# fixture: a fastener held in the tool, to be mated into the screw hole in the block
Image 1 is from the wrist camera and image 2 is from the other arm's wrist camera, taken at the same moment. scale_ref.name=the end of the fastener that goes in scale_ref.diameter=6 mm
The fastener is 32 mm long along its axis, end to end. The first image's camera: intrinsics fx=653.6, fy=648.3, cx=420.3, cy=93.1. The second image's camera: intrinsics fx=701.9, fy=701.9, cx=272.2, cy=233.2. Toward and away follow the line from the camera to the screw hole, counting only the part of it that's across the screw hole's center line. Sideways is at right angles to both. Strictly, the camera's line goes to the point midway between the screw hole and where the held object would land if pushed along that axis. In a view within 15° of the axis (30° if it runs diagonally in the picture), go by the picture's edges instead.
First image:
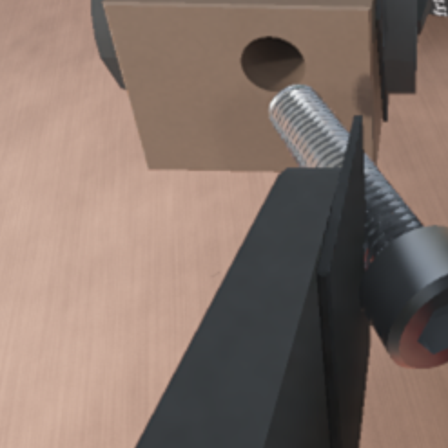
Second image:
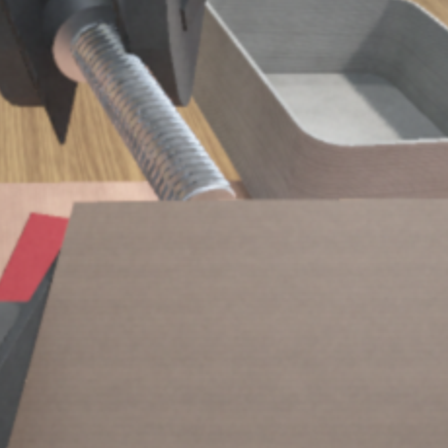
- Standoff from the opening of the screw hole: 7 mm
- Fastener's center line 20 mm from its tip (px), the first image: [375, 220]
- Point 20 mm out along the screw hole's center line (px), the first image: [227, 177]
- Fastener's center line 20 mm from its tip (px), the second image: [121, 82]
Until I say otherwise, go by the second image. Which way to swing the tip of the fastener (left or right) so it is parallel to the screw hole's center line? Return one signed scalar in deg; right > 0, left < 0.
-29.5
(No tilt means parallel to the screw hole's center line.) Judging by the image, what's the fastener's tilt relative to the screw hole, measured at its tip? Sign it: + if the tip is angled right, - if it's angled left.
29.5°
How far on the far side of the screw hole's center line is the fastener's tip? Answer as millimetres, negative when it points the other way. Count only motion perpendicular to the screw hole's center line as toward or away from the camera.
2
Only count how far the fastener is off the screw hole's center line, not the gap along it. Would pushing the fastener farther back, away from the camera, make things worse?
Yes
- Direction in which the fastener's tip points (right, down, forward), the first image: [-0.48, -0.46, 0.75]
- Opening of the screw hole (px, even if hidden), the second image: [243, 263]
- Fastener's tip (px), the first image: [294, 107]
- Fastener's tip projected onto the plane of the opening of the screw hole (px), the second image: [200, 274]
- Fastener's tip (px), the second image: [206, 212]
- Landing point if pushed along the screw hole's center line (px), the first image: [304, 76]
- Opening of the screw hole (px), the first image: [273, 64]
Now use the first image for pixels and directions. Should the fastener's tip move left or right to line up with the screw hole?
Left
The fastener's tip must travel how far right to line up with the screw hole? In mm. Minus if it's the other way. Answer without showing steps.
-4
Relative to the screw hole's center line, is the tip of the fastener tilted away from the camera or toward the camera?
Away
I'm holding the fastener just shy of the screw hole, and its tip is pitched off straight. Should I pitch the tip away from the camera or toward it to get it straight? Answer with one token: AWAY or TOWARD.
TOWARD
